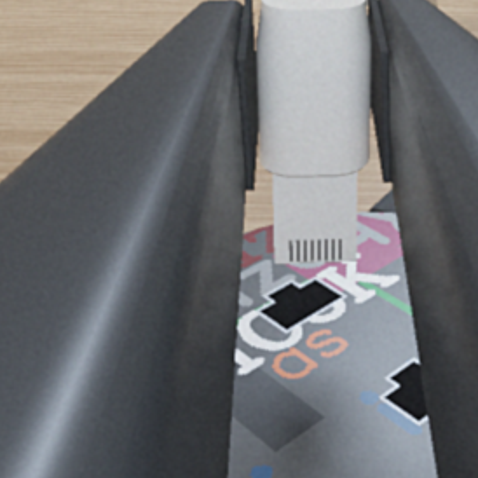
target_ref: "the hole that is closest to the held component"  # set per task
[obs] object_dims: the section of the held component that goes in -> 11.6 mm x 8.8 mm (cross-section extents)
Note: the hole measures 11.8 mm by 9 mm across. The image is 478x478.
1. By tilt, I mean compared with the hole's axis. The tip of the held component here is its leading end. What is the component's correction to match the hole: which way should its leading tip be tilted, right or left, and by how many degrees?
Right, 2 degrees

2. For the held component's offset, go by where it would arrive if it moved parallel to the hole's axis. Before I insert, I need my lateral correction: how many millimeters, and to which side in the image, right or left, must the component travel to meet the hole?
2.4 mm, left

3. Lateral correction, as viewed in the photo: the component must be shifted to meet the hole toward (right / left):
Left

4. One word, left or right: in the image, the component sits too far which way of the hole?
right

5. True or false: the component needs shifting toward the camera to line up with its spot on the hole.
False

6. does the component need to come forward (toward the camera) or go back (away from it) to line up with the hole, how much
back, 8.2 mm

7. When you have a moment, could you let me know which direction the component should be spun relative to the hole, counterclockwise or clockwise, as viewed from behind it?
Counterclockwise

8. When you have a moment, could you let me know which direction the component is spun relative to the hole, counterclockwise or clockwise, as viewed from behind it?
Clockwise

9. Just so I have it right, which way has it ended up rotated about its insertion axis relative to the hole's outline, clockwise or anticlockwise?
Clockwise
